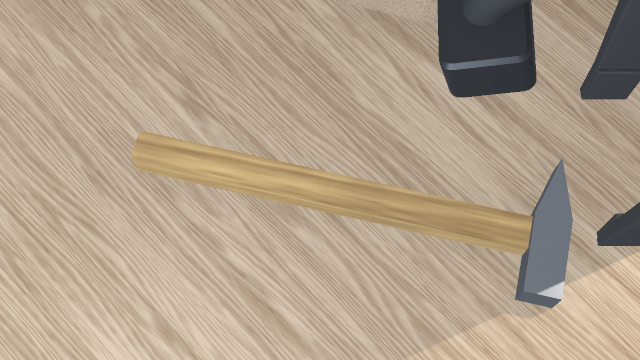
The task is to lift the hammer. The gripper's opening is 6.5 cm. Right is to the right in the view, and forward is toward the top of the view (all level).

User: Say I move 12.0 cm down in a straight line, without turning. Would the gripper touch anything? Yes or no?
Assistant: No
